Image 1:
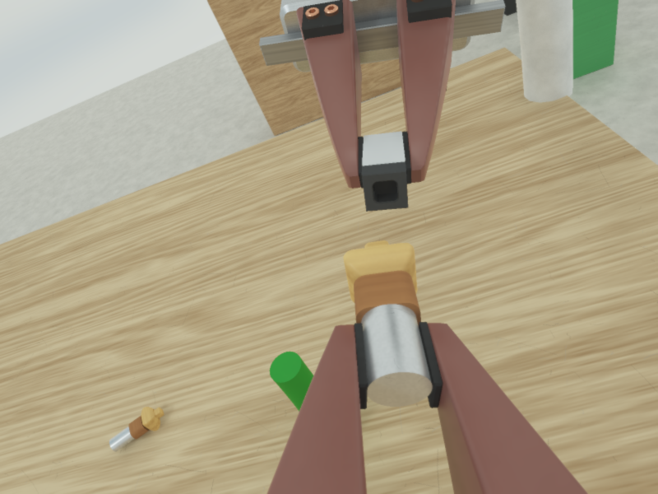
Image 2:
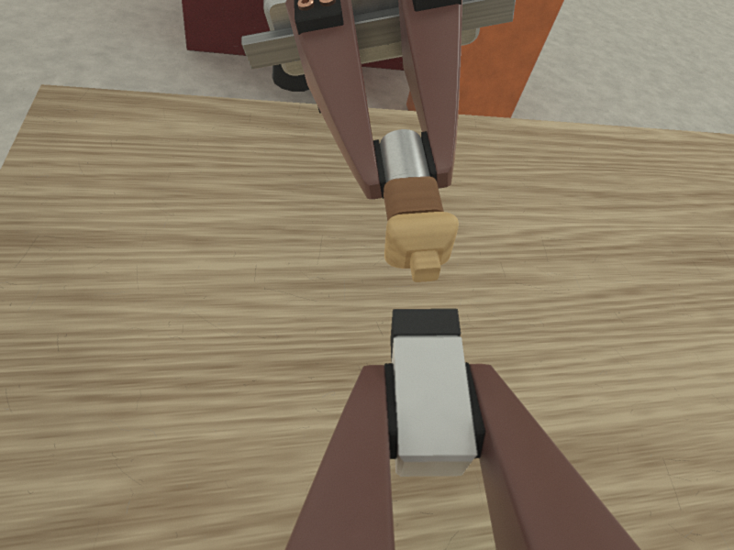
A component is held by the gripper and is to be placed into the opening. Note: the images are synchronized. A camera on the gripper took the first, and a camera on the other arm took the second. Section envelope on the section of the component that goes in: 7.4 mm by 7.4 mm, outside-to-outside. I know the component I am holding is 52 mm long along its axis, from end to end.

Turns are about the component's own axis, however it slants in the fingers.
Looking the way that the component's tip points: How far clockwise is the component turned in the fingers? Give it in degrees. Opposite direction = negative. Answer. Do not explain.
-8.2
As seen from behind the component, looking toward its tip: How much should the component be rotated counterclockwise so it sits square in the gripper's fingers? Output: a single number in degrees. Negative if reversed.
-8.2
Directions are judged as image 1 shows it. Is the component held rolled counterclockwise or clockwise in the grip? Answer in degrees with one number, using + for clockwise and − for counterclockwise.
-8.2
